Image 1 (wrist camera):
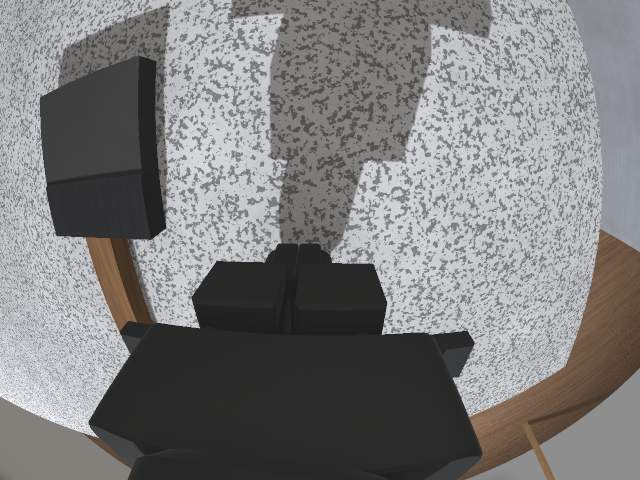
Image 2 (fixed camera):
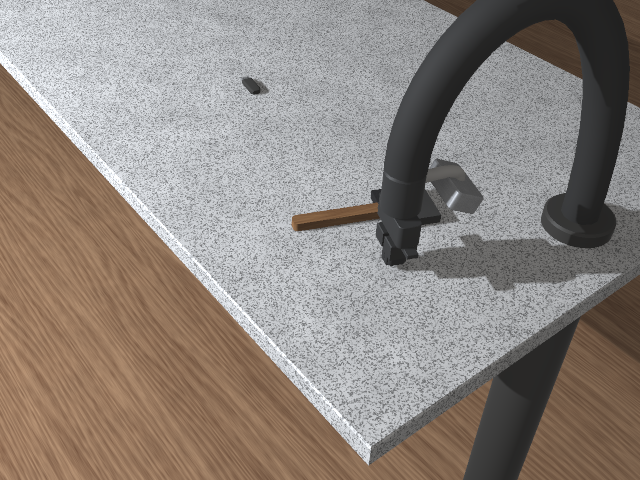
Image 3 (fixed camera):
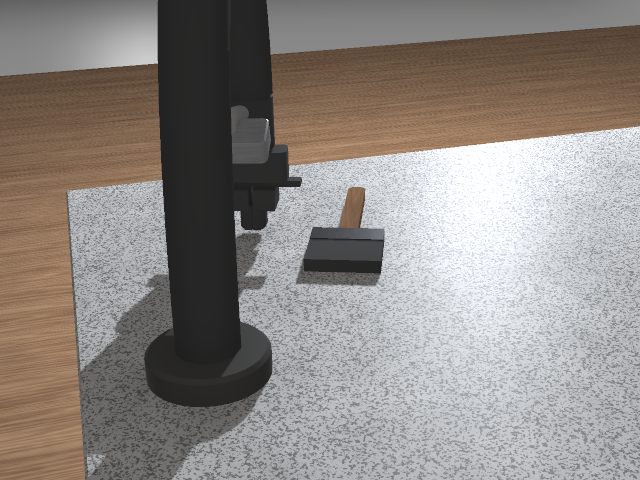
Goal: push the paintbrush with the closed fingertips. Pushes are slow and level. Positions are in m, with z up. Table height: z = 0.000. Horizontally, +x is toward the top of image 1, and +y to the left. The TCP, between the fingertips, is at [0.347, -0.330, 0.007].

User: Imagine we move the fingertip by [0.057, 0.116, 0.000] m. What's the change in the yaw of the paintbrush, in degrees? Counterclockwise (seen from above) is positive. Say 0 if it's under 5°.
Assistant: 34

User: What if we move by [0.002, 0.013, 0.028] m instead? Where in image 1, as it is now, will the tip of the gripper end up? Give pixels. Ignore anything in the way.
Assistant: [249, 313]

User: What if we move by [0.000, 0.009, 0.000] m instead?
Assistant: [275, 273]
